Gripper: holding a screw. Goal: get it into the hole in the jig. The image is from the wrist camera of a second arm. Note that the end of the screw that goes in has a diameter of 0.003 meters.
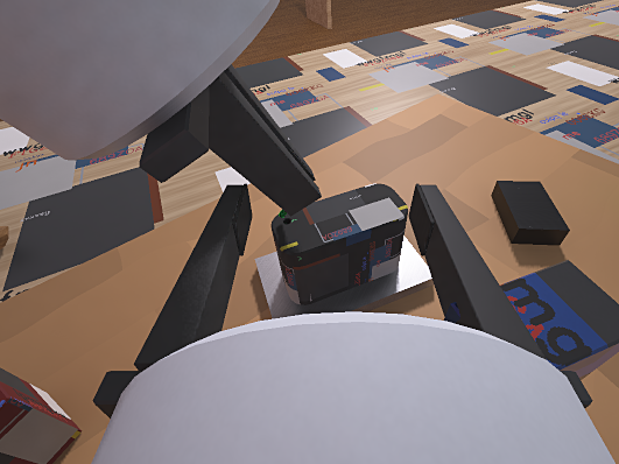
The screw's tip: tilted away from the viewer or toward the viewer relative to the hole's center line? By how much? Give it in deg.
Unclear from this view: somewhere between 7.0° toward and 50.0° away. I'd look again from closer, or from another side.
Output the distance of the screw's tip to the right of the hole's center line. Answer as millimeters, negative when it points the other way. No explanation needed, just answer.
-2
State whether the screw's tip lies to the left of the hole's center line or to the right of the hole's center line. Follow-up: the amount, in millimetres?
2 mm left
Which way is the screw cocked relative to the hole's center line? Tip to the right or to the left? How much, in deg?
Unclear from this view: somewhere between 42.0° left and 1.0° left. I'd look again from closer, or from another side.
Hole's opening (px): [286, 221]
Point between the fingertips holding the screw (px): [302, 193]
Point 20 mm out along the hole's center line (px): [280, 187]
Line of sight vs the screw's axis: 45.4°
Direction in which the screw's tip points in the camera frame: [-0.50, 0.62, 0.61]
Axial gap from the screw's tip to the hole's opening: 3 mm
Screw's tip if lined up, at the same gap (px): [286, 216]
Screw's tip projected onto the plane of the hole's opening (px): [282, 220]
